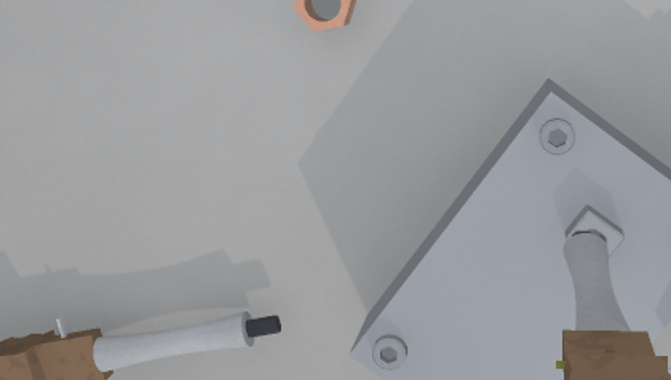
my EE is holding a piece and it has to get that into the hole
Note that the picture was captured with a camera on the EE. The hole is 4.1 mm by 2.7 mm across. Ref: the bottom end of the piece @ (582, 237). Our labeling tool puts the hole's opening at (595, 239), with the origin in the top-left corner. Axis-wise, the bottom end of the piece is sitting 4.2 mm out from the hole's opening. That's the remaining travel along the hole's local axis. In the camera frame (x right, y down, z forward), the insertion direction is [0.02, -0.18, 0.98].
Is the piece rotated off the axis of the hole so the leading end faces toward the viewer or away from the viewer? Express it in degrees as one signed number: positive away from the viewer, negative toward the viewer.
0.0
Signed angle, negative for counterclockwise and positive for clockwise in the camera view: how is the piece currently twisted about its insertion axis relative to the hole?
-36.2°
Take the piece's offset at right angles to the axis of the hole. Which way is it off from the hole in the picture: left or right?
Left
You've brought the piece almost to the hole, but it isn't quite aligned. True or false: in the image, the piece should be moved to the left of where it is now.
False
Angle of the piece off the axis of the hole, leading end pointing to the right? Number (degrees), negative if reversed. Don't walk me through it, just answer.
0.0
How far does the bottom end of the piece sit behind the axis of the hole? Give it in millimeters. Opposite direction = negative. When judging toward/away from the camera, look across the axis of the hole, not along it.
-2.4
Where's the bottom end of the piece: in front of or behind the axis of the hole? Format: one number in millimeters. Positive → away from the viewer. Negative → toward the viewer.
-2.4
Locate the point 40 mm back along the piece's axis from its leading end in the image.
(607, 357)
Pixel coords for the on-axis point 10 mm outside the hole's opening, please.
(600, 261)
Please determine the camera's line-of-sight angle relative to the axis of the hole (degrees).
20.6°
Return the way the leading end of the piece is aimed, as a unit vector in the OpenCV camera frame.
[0.02, -0.18, 0.98]
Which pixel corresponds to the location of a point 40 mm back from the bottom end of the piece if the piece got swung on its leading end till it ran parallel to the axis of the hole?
(607, 357)
